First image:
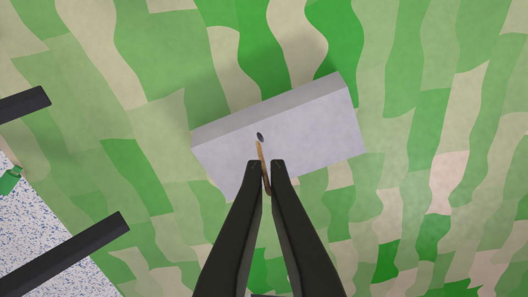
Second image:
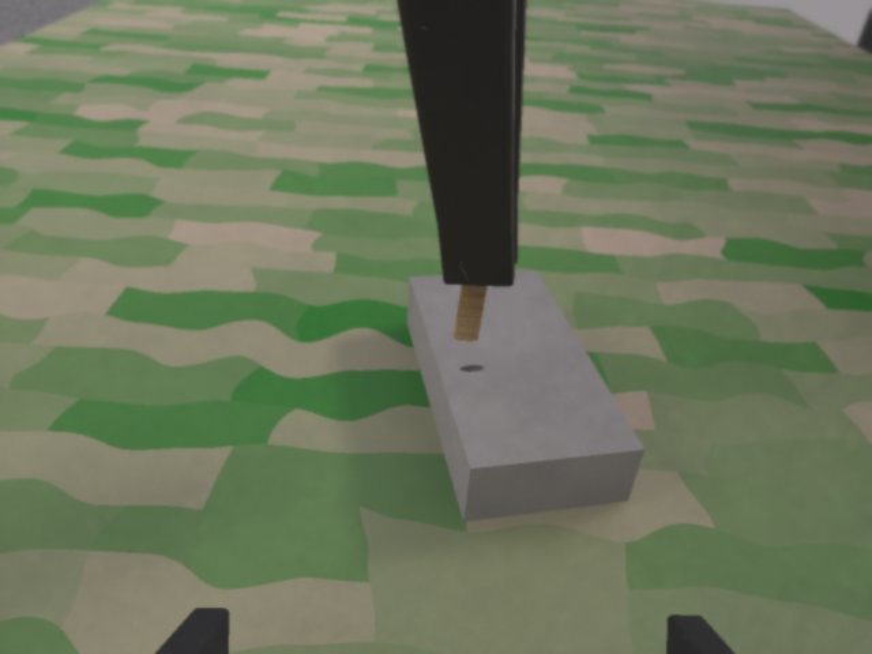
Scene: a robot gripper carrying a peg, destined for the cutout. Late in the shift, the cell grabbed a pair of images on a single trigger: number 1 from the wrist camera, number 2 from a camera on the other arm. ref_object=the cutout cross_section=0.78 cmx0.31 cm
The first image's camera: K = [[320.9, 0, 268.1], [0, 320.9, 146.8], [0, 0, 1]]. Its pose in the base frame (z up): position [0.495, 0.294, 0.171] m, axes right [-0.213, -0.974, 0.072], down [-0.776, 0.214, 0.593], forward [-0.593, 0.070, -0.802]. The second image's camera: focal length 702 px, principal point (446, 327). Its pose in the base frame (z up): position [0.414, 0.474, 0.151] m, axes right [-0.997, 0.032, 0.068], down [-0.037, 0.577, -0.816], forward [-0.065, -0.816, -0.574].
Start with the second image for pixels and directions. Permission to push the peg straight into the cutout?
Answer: No. Swing the peg's rear end 3° left and 5° toward the camera, pivoting on its leading end. Turn it 8° counterclockwise, as seen from its rear end. Shift the peg 2.9 mm right and 1.2 mm away from the camera. Then push it straight in.
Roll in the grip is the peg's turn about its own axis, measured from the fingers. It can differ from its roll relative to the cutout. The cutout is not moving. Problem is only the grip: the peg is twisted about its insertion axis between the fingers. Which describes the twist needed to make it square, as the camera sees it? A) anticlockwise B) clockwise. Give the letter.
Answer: B
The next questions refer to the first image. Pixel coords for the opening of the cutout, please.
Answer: (260, 137)
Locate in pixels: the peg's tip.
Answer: (258, 145)
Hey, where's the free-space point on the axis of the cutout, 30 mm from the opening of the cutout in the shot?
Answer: (263, 171)
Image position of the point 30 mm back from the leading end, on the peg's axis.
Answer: (267, 185)
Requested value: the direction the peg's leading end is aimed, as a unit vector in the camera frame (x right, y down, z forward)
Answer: [-0.16, -0.62, 0.77]
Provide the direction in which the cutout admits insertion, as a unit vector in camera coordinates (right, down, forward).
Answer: [-0.07, -0.59, 0.80]
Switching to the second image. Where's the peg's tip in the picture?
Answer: (465, 339)
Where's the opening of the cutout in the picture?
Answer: (472, 368)
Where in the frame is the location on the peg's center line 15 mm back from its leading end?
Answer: (473, 293)
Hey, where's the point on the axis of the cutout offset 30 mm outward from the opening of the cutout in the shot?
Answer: (482, 283)
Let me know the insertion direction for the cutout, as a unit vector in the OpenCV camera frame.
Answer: [-0.07, 0.82, 0.57]
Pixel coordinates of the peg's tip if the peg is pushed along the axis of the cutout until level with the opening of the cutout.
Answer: (462, 369)
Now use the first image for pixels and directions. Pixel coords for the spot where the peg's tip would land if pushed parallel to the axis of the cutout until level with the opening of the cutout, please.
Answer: (257, 133)
